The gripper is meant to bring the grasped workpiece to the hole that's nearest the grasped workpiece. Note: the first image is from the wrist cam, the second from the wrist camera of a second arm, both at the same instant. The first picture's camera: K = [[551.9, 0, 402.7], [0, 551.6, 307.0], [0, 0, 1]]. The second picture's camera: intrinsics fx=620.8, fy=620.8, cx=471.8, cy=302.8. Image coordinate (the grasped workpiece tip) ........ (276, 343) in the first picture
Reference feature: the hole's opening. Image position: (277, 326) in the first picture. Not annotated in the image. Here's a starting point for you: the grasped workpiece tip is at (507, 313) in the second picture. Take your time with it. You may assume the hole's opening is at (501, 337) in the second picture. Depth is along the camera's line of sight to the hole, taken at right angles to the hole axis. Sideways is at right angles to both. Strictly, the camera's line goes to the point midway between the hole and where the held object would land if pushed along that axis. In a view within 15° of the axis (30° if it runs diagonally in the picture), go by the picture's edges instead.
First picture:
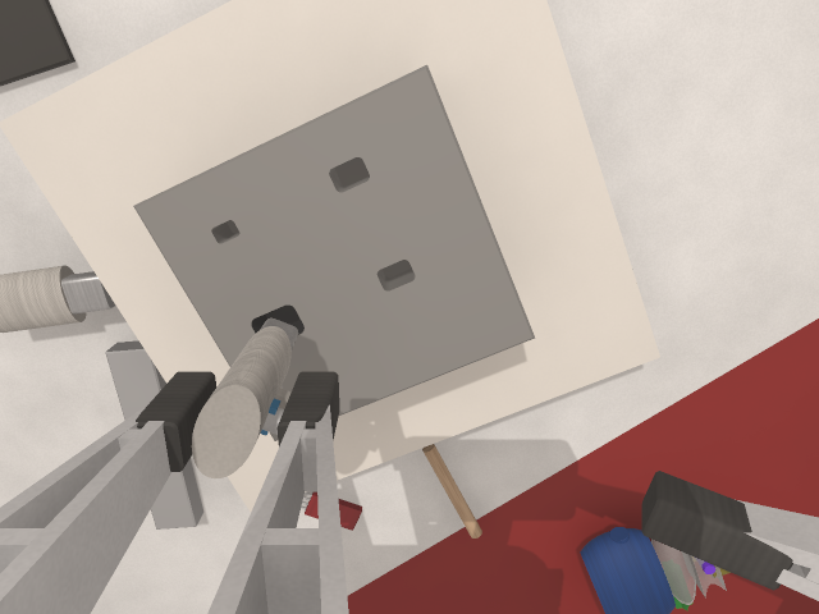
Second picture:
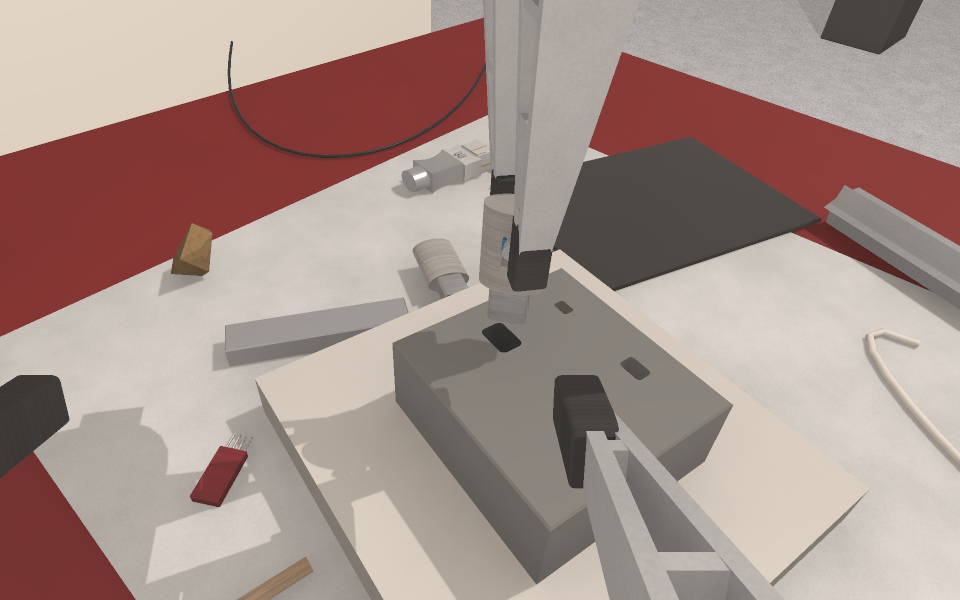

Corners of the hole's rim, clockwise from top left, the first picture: (248, 321), (291, 302), (307, 331), (264, 349)
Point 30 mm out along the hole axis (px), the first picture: (250, 371)
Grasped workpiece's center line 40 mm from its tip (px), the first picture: (232, 422)
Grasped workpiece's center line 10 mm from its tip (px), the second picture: (510, 291)
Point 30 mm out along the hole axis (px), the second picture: (508, 273)
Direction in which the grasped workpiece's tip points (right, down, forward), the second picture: [-0.04, 0.75, 0.66]
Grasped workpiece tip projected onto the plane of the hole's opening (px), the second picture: (504, 342)
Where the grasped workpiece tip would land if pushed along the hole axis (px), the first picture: (286, 324)
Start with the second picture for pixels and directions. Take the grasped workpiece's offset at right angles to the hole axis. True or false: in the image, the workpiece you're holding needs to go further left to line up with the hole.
True
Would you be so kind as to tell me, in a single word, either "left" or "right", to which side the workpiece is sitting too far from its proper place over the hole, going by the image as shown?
right
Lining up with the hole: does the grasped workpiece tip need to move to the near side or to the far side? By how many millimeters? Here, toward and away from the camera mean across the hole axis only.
Far side, 2 mm
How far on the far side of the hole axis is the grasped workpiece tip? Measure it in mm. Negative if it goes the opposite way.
-2
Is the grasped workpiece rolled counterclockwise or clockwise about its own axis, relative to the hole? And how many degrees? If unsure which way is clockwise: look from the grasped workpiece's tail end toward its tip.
Counterclockwise, 43°
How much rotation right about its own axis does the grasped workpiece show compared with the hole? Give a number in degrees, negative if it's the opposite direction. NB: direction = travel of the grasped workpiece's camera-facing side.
43
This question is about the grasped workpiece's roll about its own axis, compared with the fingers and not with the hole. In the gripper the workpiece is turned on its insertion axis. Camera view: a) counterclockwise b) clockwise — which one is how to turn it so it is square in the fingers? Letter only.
a
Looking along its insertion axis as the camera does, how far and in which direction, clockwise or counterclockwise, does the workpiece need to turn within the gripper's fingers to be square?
It needs to turn 23° counterclockwise in the fingers.
